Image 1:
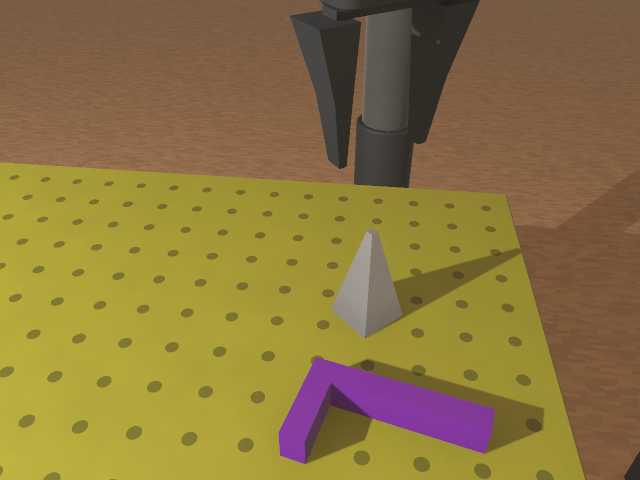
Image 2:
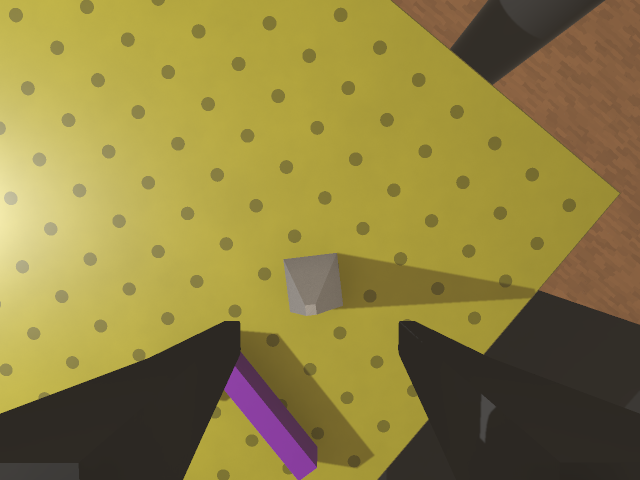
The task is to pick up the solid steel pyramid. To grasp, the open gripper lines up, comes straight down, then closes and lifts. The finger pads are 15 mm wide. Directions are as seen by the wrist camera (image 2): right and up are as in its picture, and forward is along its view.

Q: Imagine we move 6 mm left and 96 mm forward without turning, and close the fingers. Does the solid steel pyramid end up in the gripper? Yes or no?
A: Yes
